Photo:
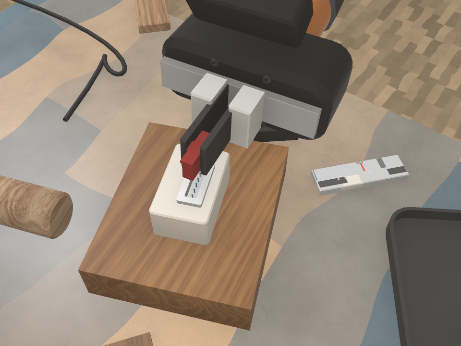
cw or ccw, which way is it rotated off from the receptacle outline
cw

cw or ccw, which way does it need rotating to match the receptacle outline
ccw

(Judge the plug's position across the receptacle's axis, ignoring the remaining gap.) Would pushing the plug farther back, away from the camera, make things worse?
No

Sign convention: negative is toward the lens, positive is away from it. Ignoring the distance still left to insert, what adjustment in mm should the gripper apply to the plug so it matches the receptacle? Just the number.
4.1

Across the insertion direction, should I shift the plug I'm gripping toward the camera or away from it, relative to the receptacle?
I should shift it away from the camera.

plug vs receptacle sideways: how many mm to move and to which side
1.7 mm, left
